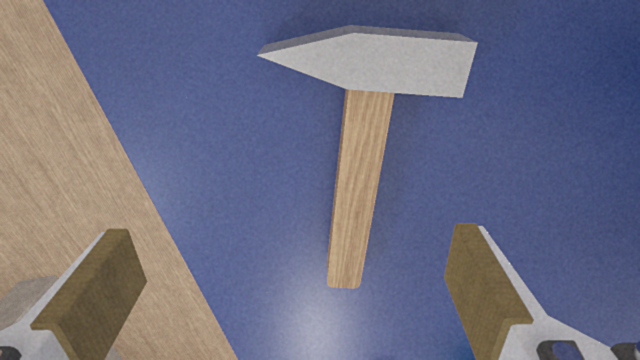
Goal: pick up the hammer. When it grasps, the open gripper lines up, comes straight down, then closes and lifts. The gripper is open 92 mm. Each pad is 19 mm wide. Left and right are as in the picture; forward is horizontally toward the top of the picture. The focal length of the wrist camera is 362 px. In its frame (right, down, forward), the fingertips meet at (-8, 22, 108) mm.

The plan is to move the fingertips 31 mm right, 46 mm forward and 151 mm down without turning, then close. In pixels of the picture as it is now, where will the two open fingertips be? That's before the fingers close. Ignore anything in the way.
(282, 21) and (438, 17)

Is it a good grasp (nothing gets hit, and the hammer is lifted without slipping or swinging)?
No
